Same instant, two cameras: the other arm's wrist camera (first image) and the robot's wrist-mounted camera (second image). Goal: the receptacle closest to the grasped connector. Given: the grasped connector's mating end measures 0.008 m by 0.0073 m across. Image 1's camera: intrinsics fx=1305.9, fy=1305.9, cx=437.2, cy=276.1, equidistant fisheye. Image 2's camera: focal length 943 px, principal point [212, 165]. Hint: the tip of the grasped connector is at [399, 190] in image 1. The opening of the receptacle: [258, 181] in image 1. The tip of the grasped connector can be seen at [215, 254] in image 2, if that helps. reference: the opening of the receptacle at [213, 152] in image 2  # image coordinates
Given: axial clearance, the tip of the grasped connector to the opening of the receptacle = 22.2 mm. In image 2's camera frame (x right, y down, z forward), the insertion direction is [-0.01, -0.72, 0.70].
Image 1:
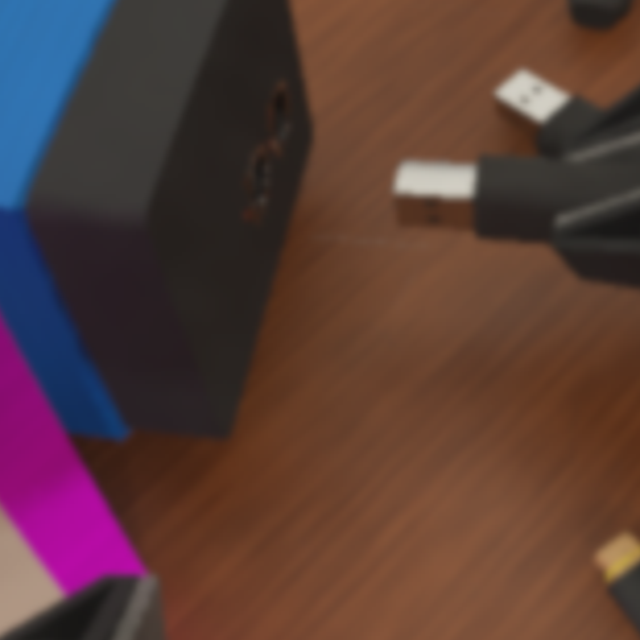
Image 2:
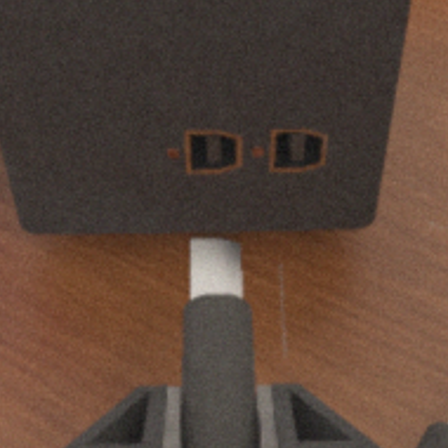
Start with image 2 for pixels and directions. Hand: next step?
It's lined up and straight, so push it straight in.
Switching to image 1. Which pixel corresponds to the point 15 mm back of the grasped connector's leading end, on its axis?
[496, 197]
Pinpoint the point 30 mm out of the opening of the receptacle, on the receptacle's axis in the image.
[449, 195]
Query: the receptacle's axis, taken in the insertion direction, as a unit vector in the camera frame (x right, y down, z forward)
[-0.99, -0.09, 0.14]
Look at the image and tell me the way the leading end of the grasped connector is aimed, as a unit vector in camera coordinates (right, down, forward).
[-0.99, -0.08, 0.13]
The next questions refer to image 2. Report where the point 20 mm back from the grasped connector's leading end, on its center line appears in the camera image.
[218, 367]
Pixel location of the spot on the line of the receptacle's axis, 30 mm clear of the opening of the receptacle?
[215, 295]
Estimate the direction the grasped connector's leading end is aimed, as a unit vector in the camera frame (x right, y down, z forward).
[-0.01, -0.72, 0.70]
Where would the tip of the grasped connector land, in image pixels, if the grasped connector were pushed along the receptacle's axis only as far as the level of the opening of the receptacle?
[214, 152]
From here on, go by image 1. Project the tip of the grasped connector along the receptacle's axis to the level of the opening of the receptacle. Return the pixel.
[258, 180]
